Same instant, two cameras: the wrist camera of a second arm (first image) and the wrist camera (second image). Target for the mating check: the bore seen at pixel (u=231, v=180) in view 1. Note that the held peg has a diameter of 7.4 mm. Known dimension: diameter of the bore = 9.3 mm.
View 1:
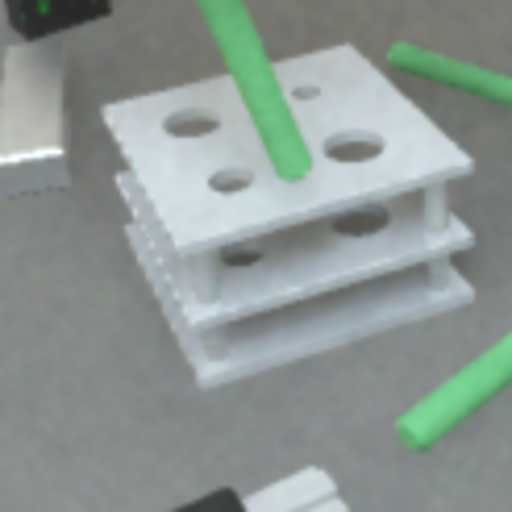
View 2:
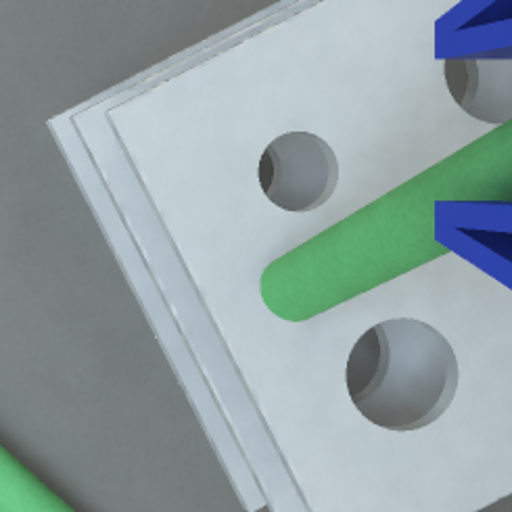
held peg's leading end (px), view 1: (297, 173)
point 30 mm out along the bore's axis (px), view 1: (212, 41)
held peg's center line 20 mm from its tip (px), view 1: (257, 84)
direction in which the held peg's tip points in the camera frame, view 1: [0.37, 0.82, 0.43]
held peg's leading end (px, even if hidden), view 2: (287, 291)
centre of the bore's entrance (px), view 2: (298, 171)
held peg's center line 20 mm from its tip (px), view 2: (367, 248)
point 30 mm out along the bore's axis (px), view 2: (419, 172)
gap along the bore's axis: 2.6 mm
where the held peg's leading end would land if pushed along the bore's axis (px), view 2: (279, 289)
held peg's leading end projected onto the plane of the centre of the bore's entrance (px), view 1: (298, 184)

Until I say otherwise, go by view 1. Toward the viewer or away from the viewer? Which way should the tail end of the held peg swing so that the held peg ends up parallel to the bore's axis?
toward

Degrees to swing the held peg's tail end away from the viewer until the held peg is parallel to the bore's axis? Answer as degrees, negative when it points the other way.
-6

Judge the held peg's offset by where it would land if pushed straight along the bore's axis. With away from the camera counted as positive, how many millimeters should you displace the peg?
4.7 mm

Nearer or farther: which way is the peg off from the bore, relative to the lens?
Nearer

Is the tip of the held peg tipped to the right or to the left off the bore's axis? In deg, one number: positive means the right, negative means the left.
16

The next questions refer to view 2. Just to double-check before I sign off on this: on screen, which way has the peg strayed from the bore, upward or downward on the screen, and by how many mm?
Downward, 13.7 mm
